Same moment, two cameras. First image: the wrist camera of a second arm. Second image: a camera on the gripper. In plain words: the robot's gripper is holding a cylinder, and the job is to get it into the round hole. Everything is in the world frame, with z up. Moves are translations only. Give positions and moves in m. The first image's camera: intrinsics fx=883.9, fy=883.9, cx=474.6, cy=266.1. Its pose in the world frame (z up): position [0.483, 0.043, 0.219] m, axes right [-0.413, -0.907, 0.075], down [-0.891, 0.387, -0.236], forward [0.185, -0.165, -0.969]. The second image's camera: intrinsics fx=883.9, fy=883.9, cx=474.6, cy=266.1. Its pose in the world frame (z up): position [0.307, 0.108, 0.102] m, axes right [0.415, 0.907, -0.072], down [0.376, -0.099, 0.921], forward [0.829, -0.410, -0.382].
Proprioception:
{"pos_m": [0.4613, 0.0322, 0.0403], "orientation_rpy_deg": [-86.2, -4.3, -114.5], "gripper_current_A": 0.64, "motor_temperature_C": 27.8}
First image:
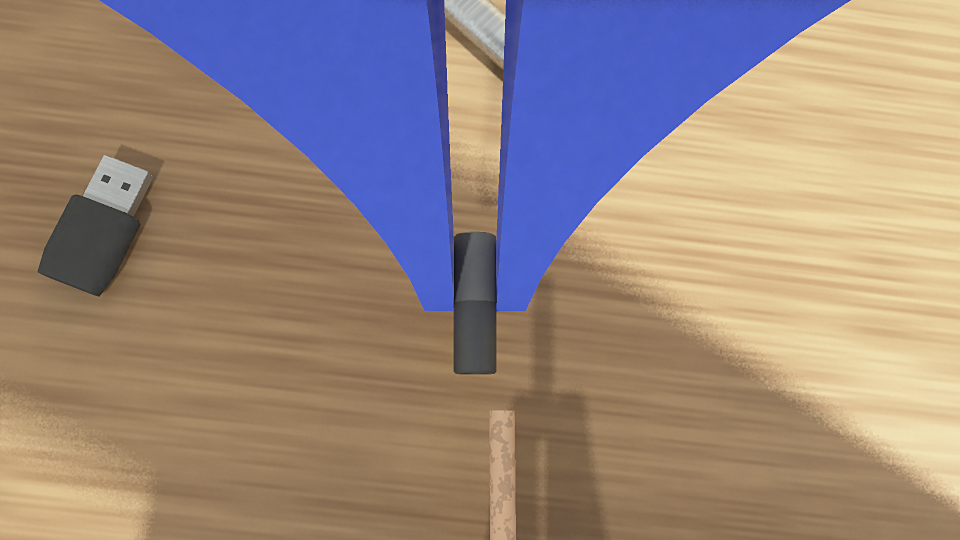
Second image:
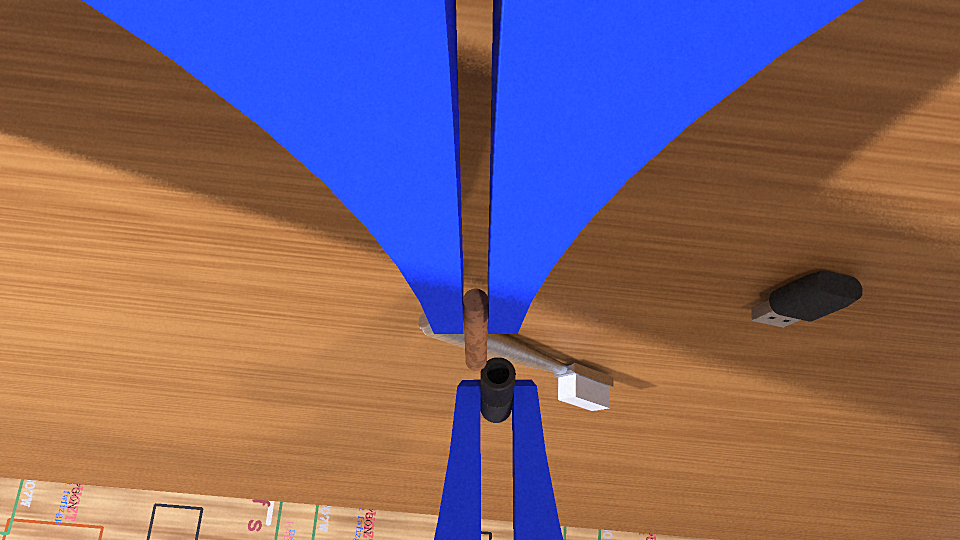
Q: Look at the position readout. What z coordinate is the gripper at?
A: 0.0403 m
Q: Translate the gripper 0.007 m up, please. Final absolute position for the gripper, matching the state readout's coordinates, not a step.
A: [0.4613, 0.0322, 0.0473]
